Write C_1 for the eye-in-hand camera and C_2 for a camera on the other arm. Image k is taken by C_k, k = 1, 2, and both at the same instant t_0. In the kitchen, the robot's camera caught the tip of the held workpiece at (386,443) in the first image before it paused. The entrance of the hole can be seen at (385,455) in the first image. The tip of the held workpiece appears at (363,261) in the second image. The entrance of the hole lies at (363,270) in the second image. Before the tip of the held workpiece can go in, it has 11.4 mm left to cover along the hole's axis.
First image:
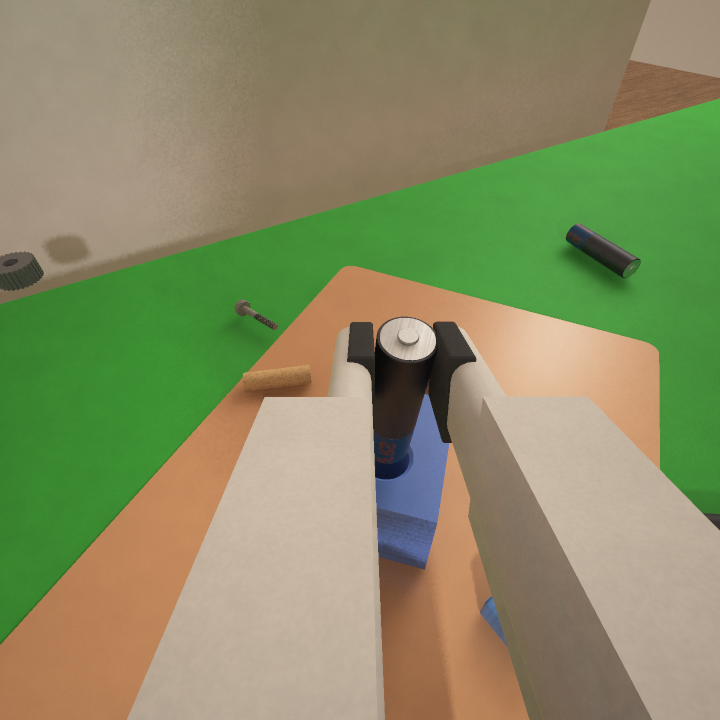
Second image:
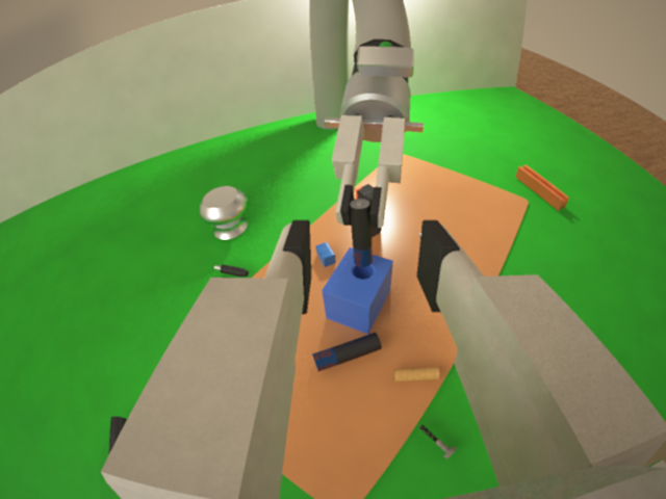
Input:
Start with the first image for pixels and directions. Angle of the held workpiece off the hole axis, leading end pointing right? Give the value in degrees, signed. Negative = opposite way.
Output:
-3.7
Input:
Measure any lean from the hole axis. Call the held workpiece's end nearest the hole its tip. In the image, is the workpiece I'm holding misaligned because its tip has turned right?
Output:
No
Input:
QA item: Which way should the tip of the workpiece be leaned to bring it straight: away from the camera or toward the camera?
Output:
The tip should be leaned 6.2° toward the camera.
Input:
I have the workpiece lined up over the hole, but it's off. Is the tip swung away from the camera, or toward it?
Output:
Away from the camera.
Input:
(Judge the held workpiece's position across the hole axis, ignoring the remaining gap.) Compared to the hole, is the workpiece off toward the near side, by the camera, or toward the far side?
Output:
Toward the near side, 1 mm.
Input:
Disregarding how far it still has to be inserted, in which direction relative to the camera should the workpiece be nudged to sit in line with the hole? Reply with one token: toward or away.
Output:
away
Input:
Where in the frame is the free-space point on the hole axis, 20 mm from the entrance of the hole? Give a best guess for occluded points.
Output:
(387,428)
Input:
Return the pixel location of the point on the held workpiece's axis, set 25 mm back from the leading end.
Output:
(393,410)
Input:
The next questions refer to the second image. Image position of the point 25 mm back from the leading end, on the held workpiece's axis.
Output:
(362,240)
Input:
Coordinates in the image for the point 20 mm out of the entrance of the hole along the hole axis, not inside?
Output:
(362,256)
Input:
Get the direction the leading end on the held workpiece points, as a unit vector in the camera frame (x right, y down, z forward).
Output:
[0.10, 0.78, 0.62]
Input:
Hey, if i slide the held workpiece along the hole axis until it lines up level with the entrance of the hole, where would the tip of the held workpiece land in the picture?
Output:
(363,269)
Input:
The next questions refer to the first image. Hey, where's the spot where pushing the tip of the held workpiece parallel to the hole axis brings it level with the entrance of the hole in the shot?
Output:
(385,458)
